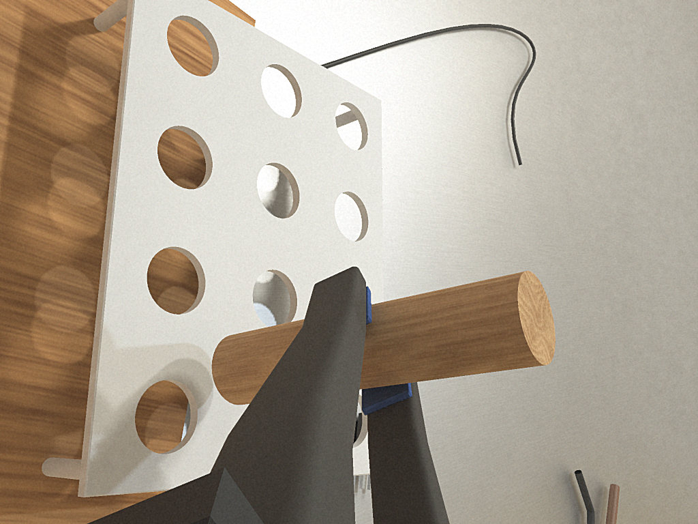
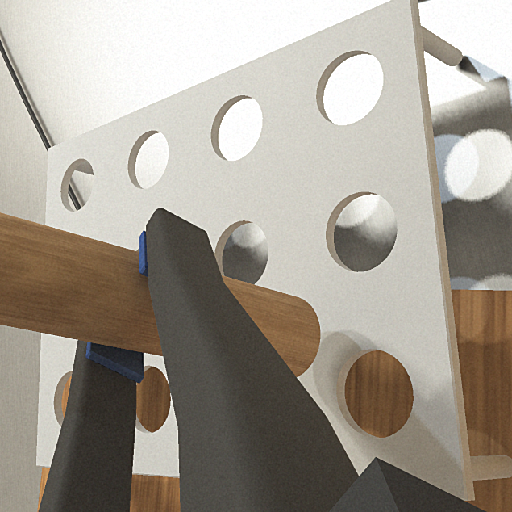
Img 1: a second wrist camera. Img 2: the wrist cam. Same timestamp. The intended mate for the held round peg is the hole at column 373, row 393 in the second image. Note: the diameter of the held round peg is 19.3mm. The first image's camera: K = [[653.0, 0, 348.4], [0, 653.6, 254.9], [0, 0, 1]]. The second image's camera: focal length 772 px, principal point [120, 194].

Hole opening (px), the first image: [167, 416]
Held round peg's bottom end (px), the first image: [238, 369]
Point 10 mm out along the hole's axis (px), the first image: [189, 416]
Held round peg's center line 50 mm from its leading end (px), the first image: [390, 342]
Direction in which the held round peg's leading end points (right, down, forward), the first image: [-0.80, 0.22, 0.55]
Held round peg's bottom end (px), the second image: [287, 337]
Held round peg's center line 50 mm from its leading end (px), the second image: [113, 295]
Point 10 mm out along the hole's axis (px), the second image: [348, 391]
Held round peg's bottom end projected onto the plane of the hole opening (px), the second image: [322, 341]
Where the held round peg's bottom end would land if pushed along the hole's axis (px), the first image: [207, 371]

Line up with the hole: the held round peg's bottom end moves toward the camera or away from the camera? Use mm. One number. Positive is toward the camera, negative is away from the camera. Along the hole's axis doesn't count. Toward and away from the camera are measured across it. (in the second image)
14.1

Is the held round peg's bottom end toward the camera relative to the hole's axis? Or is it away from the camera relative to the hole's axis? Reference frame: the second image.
Away

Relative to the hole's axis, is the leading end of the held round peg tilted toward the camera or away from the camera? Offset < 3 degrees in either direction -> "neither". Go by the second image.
Toward

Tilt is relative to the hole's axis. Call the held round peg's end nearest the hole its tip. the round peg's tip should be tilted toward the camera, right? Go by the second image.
no

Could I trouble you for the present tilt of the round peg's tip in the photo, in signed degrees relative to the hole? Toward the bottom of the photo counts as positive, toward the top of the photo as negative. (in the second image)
+5°

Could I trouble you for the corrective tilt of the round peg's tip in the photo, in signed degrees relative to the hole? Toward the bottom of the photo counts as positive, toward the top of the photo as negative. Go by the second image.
-5°

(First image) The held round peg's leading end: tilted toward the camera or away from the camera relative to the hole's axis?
Toward

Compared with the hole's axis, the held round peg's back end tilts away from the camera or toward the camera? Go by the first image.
Away
